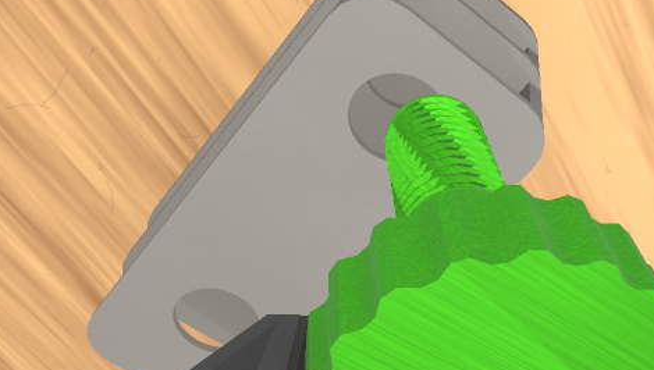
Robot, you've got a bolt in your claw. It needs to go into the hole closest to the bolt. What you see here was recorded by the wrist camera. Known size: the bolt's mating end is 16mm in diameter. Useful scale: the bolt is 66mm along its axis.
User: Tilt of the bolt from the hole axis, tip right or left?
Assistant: left
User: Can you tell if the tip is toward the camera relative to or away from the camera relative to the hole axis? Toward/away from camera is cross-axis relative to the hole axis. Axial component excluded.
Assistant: toward
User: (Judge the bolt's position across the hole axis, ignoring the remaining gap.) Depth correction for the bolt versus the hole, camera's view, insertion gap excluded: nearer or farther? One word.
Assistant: farther
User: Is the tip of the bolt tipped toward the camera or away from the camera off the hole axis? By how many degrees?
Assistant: away, 6.4 deg
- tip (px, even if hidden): (434, 139)
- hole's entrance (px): (398, 119)
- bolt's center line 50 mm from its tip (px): (483, 325)
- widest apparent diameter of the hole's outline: 101 px
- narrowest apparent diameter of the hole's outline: 88 px
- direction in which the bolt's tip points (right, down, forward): [-0.19, -0.51, 0.84]
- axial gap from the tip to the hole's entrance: 14.4 mm
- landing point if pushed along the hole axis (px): (440, 98)
